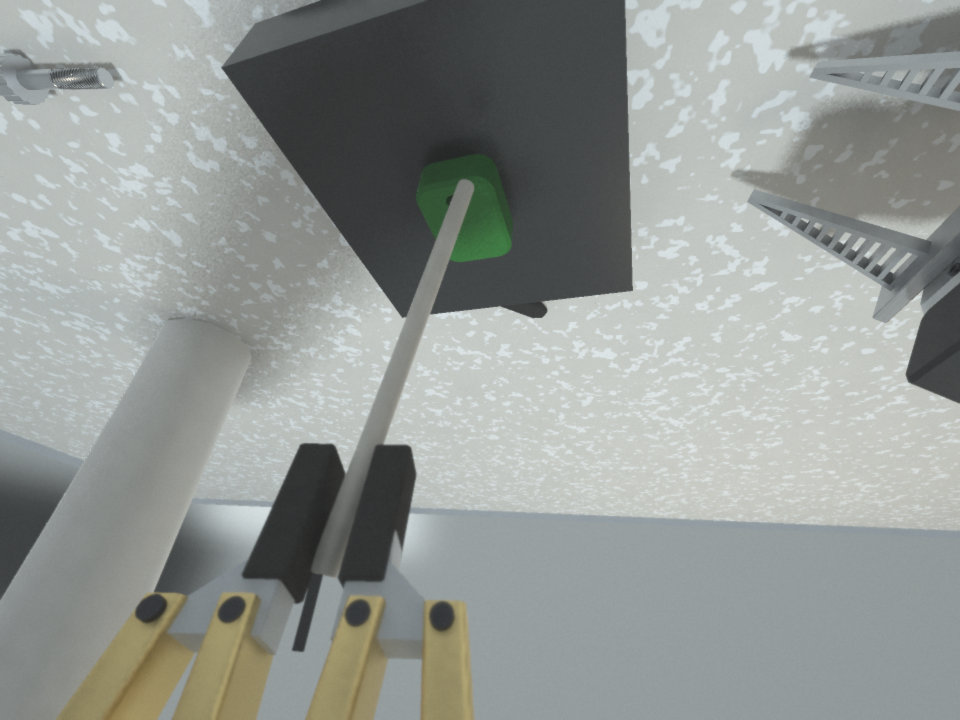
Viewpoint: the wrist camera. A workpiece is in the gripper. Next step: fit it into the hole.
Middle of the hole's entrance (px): (453, 202)
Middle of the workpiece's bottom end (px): (466, 186)
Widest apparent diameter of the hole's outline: 16 px
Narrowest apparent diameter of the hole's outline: 13 px
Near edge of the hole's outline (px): (454, 195)
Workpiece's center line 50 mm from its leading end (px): (427, 289)
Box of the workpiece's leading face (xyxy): [457, 179, 474, 193]
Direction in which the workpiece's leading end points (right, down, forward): [0.21, -0.84, 0.49]
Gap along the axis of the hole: 12 mm
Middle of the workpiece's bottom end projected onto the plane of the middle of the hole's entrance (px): (469, 166)
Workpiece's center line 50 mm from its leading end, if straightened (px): (448, 290)

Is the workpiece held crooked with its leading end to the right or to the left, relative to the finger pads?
Right

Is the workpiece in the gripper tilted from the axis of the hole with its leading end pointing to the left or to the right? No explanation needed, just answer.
Right

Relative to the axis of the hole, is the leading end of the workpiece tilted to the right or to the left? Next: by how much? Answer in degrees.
Right, 7°

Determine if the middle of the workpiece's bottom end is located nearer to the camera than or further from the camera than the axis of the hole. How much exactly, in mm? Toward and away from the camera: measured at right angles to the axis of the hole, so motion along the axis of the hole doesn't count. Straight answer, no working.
Nearer, 18 mm

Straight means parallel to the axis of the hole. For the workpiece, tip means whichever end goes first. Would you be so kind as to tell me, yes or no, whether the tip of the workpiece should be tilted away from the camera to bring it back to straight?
Yes

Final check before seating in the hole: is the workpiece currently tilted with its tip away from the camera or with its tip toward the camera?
It is tilted with its tip 3° toward the camera.
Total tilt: 8°
